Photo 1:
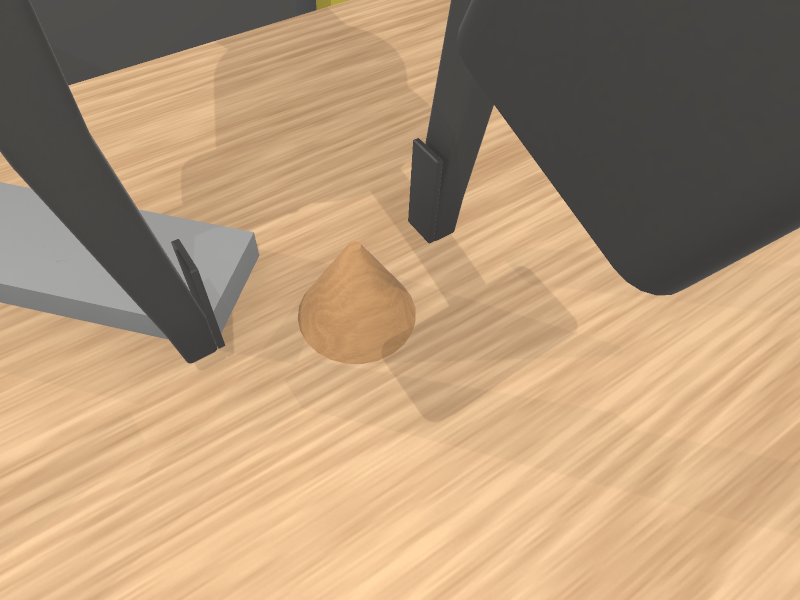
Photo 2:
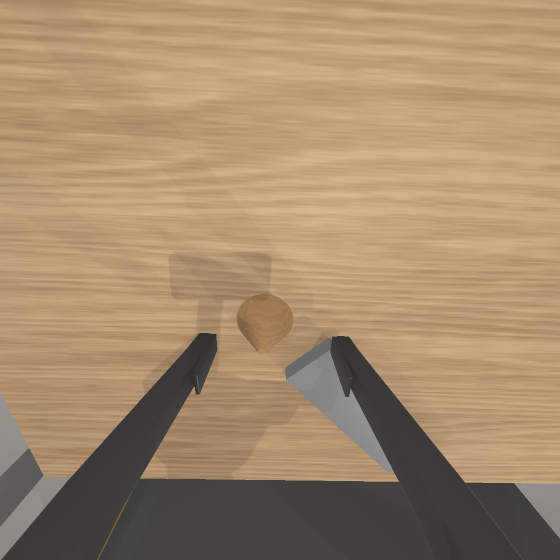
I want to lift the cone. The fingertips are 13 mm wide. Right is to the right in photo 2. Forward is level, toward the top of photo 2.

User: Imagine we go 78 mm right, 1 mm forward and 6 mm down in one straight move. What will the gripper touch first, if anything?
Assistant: The cone
